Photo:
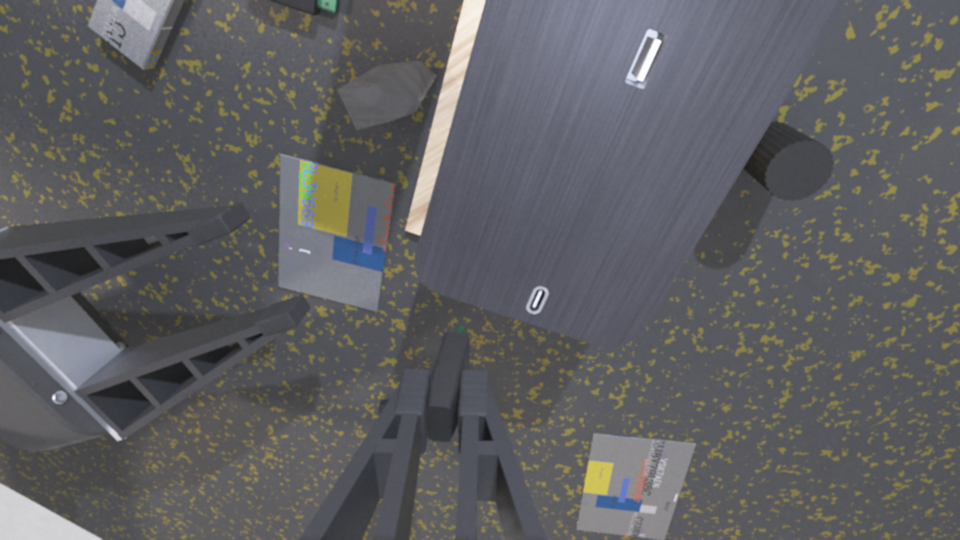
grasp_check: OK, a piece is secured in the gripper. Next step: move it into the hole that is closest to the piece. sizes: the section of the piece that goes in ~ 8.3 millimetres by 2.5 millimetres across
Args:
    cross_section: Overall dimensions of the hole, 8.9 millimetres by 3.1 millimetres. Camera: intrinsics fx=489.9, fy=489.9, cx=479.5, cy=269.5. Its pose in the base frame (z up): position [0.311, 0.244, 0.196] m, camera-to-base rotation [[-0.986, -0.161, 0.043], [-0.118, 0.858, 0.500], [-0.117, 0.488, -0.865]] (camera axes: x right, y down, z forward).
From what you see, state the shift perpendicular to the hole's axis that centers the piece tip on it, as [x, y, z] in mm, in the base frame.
[-21.3, -1.5, 0.0]
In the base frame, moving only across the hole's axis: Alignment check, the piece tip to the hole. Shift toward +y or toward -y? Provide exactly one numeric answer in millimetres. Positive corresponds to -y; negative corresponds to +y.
1.5
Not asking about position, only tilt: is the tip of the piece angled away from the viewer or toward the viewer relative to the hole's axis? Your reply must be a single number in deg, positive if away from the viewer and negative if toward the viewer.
1
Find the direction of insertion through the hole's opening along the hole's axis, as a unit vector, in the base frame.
[0.00, 0.00, -1.00]
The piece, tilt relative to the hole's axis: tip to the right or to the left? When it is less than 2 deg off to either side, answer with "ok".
ok
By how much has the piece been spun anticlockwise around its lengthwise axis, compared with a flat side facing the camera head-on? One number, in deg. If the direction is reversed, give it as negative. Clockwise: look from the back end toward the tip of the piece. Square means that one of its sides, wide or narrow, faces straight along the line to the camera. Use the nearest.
11
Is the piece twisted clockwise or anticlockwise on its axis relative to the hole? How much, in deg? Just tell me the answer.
Anticlockwise, 17 deg
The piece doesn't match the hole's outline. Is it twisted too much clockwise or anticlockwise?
anticlockwise
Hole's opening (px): [537, 300]
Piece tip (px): [460, 336]
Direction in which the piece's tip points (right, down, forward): [0.11, -0.48, 0.87]
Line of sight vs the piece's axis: 37 deg
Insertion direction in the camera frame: [0.12, -0.49, 0.86]
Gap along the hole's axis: 23.1 mm
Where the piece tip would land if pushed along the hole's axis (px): [471, 293]
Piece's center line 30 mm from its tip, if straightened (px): [441, 415]
